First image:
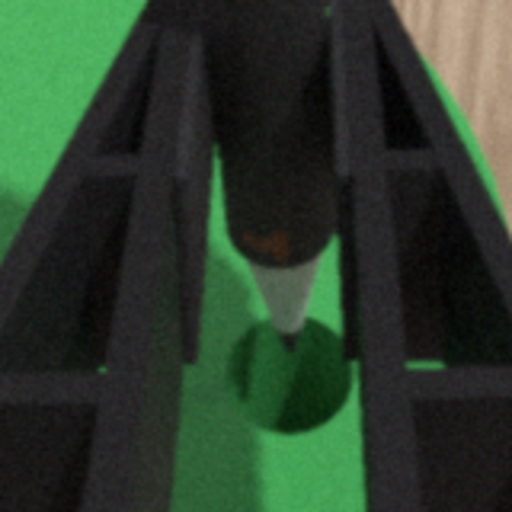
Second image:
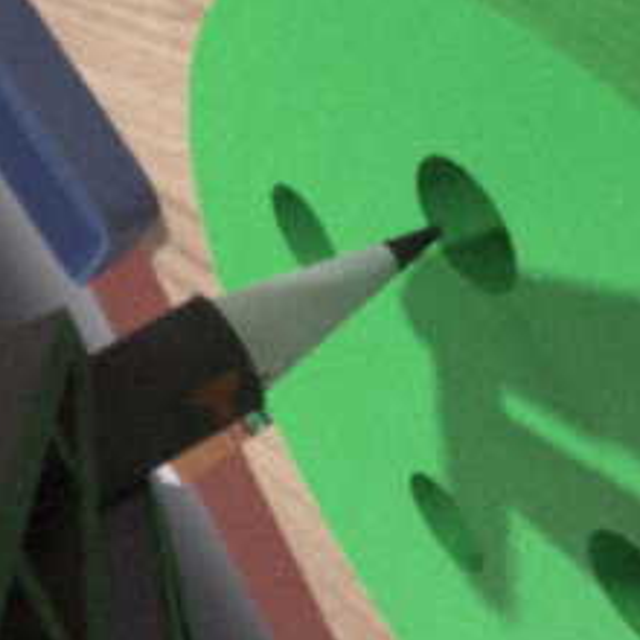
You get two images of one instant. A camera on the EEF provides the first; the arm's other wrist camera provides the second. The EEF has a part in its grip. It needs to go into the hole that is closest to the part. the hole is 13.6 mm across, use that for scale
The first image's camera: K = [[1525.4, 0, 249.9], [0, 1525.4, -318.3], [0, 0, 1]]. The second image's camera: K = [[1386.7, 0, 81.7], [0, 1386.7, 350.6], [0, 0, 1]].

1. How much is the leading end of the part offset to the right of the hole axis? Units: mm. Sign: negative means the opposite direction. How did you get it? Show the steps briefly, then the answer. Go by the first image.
Leading end at (290, 349), hole at (289, 372)
Gap along the axis ≈ 1.5 mm
Pushed straight in, it lands at (290, 356)
Its miss has a component of 2.0 px to the right
Scale that way ≈ 9.42 px/mm
Offset = 2.0 / 9.42 = 0.2 mm
Final answer: 0.2

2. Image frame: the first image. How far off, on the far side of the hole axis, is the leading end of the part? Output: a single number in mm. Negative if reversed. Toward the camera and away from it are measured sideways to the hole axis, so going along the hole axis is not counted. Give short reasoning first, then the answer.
The first image: leading end at (290, 349), hole at (289, 372)
The second image: leading end at (439, 229), hole at (464, 225)
Let g be the gap along the axis, d the offset away from the first image's camera, and s the offset to the right in the first image
s ≈ 0.2 mm
In the first image it looks 2.2 mm out along the axis: 0.52 g + 0.86 d = 2.2
In the second image it looks 2.0 mm out along the axis: 0.91 g + 0.4 d - 0.15 s = 2.0
Solving: g = 1.5 mm, d = 1.6 mm
Final answer: 1.6
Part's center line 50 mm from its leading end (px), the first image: (266, 14)
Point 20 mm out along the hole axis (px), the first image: (283, 257)
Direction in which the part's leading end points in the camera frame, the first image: [0.06, 0.83, 0.55]
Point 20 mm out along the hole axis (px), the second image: (268, 338)
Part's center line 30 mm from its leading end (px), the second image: (142, 401)
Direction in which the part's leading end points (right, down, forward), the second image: [0.86, -0.49, 0.14]
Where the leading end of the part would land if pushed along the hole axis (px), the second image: (453, 221)

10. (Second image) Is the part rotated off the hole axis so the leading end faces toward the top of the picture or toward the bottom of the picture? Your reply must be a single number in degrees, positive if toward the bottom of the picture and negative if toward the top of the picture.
0

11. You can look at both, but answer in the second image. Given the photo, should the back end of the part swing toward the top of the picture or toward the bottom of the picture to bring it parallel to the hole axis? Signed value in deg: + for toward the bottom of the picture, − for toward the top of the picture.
0

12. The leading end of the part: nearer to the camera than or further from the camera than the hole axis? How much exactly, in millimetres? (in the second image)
Further, 1.6 mm

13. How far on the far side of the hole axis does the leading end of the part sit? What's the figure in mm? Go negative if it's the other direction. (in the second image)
1.6
